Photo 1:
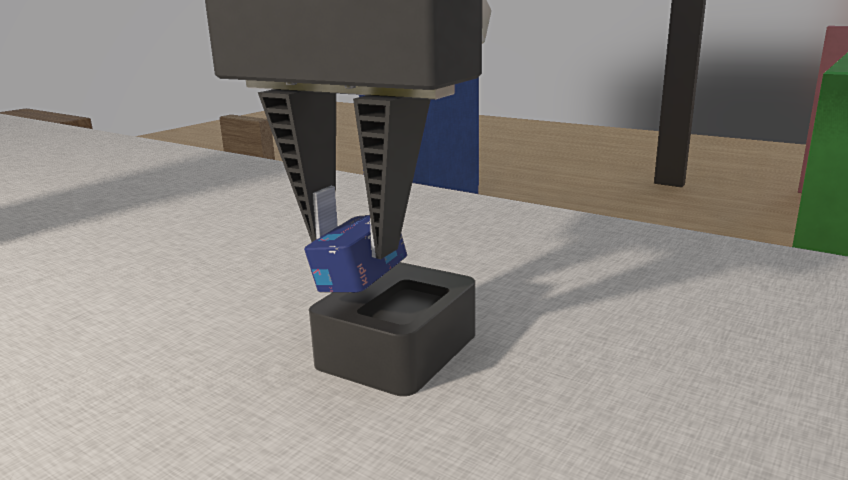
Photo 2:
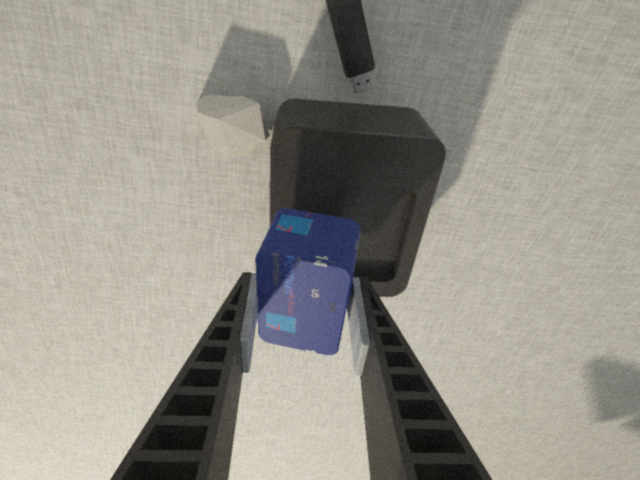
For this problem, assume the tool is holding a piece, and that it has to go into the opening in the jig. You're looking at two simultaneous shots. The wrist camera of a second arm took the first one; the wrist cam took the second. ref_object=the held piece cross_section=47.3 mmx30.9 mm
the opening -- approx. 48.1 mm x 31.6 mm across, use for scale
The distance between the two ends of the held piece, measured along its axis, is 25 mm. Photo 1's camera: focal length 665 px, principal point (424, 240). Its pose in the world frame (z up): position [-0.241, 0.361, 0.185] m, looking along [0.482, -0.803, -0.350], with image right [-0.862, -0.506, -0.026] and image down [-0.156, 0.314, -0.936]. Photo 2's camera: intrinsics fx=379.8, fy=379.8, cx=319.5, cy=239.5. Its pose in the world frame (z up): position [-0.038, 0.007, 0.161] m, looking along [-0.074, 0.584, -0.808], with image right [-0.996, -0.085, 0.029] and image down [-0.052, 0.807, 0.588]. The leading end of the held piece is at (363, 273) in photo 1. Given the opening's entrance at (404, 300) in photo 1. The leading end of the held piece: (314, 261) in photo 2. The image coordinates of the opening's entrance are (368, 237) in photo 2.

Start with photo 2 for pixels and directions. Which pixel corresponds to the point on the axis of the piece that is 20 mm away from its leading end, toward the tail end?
(302, 300)
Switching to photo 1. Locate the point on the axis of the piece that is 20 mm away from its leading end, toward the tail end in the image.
(353, 238)
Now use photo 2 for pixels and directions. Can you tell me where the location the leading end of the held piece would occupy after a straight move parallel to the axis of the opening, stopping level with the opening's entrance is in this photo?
(313, 242)
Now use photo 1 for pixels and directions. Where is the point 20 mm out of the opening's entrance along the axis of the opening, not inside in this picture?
(403, 265)
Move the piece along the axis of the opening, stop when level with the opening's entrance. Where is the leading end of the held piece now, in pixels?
(365, 294)
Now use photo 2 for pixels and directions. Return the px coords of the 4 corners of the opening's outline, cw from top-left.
(336, 183), (419, 188), (394, 282), (324, 279)
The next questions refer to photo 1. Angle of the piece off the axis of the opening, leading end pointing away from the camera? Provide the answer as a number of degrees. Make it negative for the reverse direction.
-3
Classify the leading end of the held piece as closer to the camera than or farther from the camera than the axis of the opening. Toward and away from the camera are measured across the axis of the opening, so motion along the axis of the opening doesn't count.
Farther
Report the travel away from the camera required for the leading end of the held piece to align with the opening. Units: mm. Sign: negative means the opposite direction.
-9.5
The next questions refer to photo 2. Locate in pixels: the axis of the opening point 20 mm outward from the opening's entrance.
(375, 269)
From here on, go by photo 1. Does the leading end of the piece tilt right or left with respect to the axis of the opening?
Right
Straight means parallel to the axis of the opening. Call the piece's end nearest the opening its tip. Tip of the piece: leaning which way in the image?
Right
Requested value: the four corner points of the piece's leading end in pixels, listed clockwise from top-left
(316, 292), (366, 256), (409, 255), (360, 292)
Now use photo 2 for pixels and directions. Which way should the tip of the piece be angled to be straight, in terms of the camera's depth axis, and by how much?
Away from the camera, 2°
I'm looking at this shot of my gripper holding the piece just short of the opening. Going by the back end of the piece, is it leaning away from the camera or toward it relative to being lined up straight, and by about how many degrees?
Away from the camera, 2°
